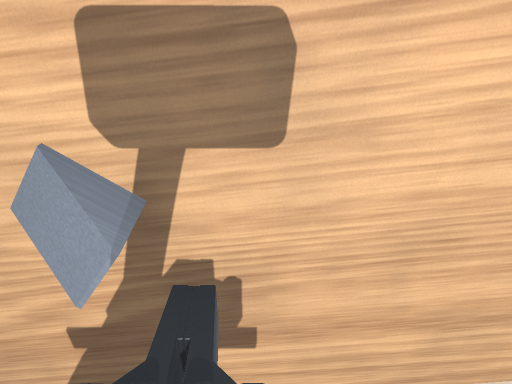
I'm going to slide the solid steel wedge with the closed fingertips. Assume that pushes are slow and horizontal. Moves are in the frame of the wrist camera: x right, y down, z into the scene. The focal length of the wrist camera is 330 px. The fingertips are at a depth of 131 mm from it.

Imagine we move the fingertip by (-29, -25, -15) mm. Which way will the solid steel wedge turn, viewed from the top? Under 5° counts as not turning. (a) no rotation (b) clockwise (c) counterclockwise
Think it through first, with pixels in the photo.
The push goes from (196, 306) to (106, 249).
In the photo, it goes mostly left.
The center of mass is at (82, 225). Projected to the push's height, it's at (67, 246).
The push's line passes above the center of mass.
Pushing left, above the center of mass, turns it counterclockwise.
Answer: c
